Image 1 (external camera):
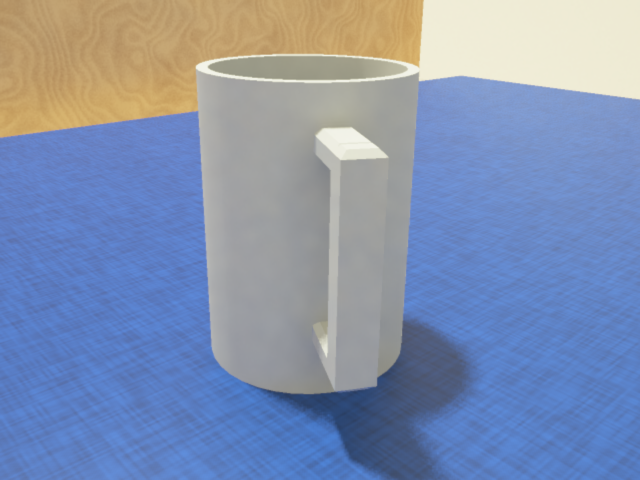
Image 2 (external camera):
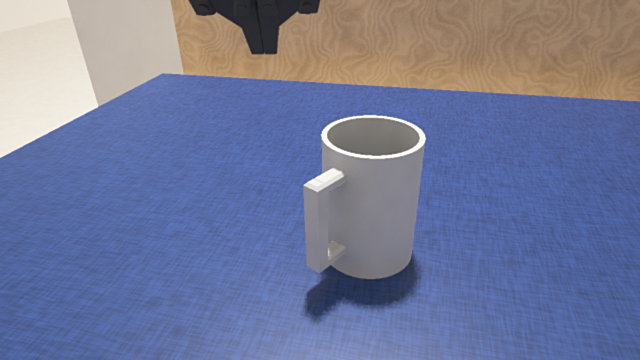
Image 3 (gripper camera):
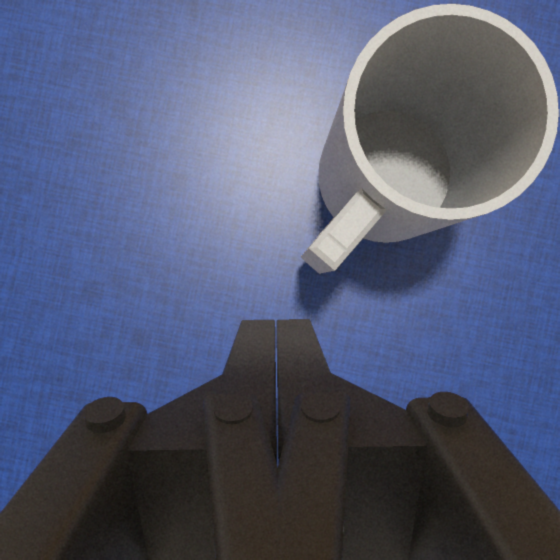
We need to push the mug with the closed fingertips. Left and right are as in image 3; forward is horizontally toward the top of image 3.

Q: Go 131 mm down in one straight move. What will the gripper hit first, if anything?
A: Nothing
